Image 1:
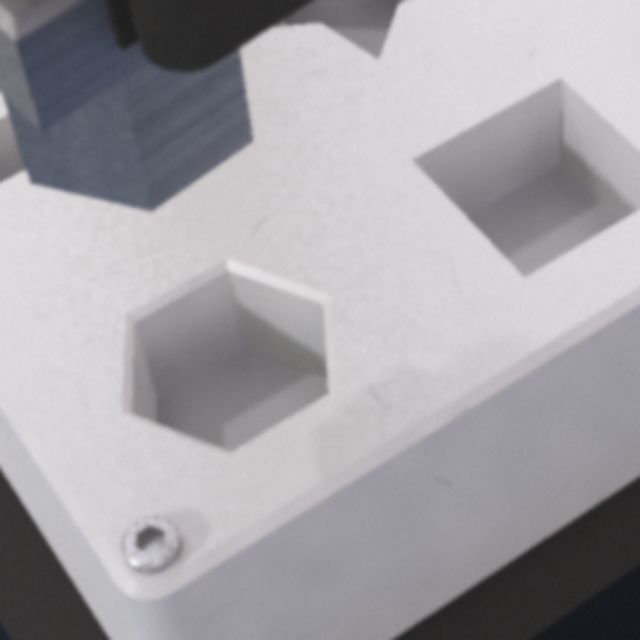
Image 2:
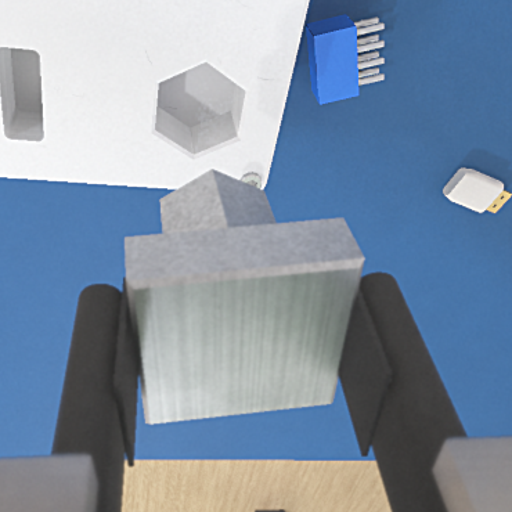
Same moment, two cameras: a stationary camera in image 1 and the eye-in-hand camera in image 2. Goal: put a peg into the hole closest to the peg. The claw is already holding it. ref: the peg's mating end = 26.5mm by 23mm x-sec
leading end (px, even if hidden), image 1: (135, 118)
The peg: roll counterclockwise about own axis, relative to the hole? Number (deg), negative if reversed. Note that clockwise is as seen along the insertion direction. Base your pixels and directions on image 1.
+8.4
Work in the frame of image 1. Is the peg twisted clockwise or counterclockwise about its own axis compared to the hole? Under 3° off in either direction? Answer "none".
counterclockwise
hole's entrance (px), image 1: (228, 352)
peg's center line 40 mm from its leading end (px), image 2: (243, 351)
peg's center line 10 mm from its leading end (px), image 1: (120, 52)
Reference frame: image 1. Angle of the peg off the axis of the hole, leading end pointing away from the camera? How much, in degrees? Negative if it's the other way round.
+2.8
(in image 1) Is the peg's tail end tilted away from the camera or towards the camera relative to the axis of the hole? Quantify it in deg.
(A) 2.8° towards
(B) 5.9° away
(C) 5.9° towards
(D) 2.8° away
A
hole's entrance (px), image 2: (199, 112)
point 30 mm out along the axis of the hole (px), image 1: (192, 196)
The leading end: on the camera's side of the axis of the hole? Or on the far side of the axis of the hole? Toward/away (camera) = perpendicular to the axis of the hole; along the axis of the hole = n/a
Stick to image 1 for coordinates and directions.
camera's side
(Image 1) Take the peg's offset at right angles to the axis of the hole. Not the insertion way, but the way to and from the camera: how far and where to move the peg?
1 mm farther from the camera
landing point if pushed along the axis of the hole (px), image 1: (199, 370)
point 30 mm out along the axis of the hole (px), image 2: (208, 166)
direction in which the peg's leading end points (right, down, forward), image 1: [0.01, 0.61, 0.79]
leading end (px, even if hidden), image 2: (212, 218)
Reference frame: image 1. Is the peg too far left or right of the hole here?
left
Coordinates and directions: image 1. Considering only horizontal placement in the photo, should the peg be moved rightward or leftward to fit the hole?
It should be moved rightward.
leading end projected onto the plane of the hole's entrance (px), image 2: (198, 126)
